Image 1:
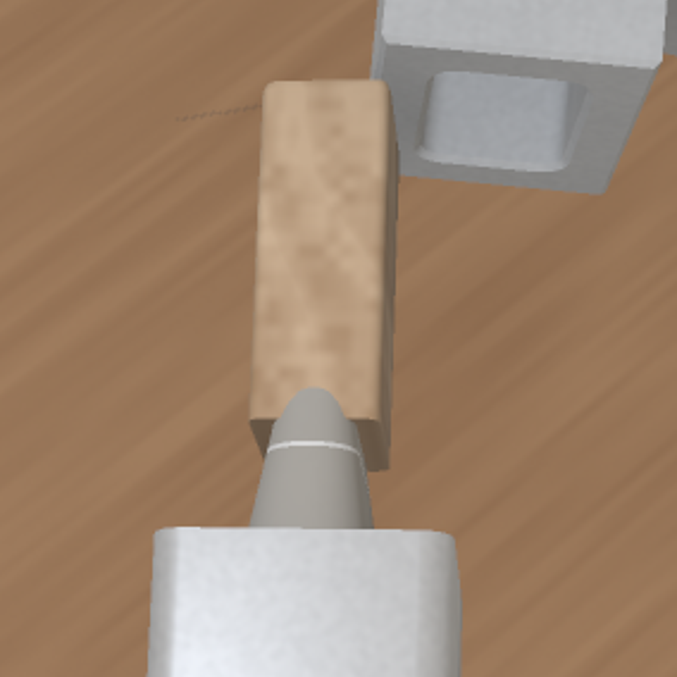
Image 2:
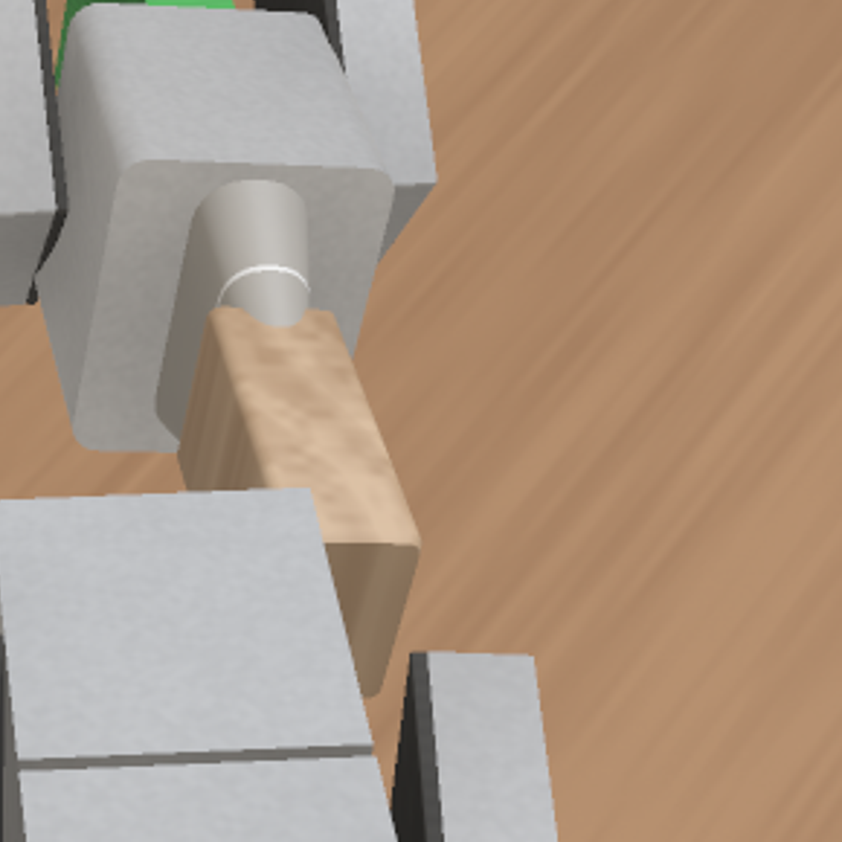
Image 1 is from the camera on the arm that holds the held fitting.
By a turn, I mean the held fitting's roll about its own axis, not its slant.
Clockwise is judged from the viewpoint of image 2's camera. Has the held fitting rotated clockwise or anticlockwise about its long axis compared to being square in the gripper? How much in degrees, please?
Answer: 7° clockwise

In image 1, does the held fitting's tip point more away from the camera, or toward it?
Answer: away

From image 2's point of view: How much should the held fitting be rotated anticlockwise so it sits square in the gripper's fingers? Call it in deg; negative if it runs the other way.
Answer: 7

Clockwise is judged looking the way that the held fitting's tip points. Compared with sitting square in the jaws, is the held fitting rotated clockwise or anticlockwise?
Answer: anticlockwise

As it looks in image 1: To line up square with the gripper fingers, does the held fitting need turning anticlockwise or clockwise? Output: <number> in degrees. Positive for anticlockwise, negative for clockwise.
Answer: -7
